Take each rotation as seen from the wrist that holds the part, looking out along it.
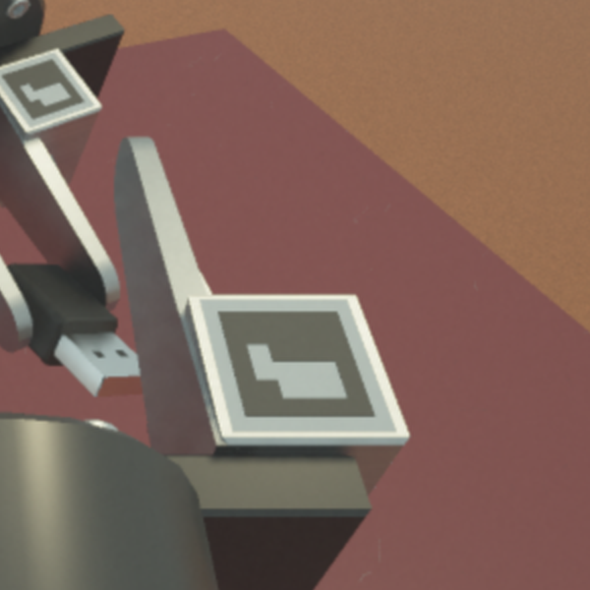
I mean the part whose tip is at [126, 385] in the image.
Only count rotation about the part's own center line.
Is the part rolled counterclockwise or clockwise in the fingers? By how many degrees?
24.6° counterclockwise
